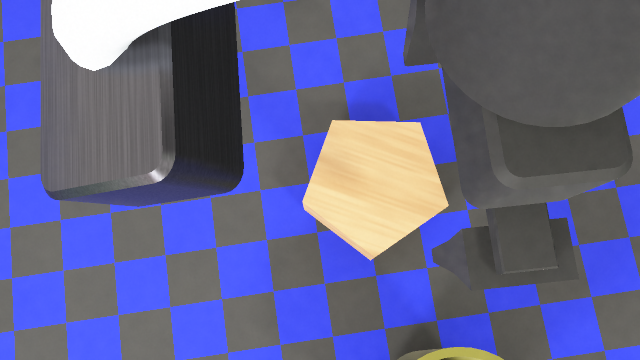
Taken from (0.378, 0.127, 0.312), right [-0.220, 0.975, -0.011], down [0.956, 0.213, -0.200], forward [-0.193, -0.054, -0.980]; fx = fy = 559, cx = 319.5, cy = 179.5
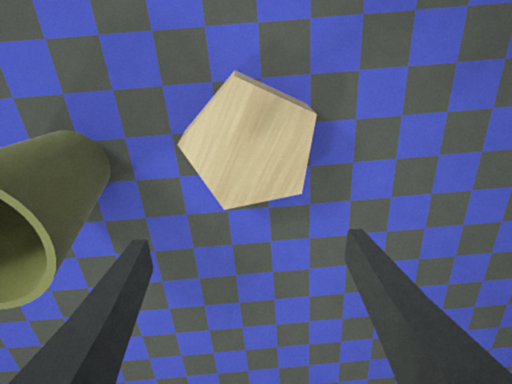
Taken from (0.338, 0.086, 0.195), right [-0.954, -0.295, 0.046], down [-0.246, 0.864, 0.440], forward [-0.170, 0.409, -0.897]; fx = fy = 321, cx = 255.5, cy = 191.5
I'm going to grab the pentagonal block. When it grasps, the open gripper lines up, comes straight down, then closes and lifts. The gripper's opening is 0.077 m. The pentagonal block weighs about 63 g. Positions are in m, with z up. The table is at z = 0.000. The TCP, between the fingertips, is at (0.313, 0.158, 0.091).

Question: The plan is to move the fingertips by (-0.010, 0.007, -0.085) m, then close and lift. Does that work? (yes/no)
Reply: yes

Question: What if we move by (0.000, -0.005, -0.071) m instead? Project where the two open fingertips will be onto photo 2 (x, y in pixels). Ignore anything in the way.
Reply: (182, 172) and (313, 167)

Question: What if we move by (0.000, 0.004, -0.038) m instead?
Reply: (167, 214) and (320, 207)

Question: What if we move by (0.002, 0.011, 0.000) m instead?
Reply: (140, 273) and (330, 264)

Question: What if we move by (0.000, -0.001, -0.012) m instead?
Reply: (158, 234) and (339, 225)

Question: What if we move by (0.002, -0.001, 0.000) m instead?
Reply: (145, 250) and (341, 240)

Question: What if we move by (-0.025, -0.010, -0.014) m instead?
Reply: (220, 228) and (397, 220)
